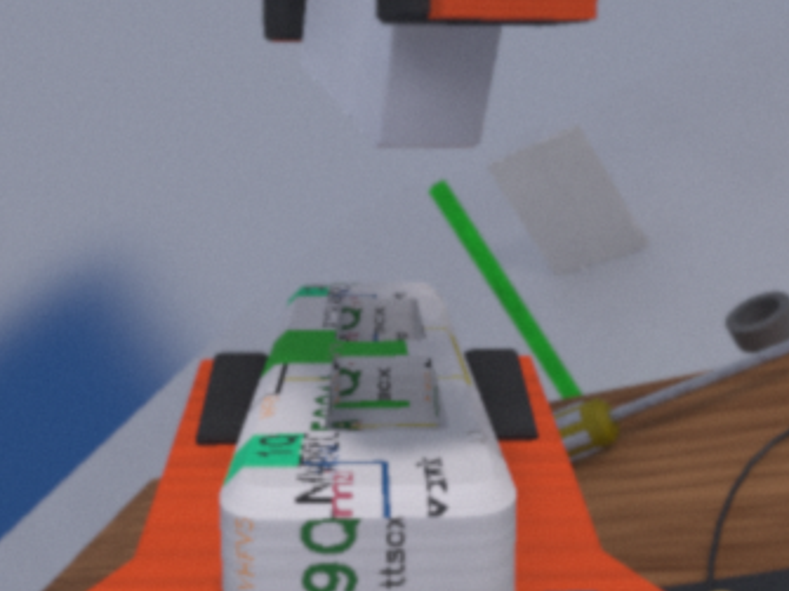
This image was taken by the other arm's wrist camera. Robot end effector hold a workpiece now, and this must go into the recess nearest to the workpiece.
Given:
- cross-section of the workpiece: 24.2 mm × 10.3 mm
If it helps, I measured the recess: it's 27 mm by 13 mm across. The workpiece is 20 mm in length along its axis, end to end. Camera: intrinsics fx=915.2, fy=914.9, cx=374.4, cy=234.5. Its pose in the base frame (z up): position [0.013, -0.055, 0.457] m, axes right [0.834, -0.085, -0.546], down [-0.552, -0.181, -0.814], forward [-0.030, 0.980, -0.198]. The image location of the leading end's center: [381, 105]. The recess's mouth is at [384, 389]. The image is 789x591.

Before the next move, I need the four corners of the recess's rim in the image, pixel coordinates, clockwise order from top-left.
[332, 357], [431, 355], [450, 430], [324, 432]
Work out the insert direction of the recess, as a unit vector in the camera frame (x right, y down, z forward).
[0.01, 0.99, 0.16]
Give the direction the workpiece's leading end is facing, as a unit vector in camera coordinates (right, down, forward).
[-0.13, 0.89, 0.43]
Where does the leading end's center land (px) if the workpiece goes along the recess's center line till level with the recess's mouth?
[384, 425]
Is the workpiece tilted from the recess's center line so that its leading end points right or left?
left
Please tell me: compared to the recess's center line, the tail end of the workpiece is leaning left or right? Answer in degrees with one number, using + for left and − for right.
-8.3
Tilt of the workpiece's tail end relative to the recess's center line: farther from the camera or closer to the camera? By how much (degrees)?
16.5 degrees closer
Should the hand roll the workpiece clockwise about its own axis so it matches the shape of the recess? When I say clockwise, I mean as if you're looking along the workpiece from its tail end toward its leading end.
yes
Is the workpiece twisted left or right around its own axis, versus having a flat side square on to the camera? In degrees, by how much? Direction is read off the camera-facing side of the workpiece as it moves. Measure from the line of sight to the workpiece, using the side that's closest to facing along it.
22.8 degrees right
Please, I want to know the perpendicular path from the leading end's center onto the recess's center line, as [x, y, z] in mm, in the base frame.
[0.7, 11.7, -0.9]
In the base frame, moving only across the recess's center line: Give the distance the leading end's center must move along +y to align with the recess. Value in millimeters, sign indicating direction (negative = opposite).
12
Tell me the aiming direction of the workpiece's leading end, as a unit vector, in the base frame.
[-0.62, 0.27, -0.74]
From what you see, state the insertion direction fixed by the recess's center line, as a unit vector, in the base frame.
[-0.54, -0.03, -0.84]
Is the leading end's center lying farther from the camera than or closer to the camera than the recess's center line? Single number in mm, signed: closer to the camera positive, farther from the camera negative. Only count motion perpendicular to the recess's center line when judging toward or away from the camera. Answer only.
12
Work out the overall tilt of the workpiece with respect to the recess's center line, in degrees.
18.5
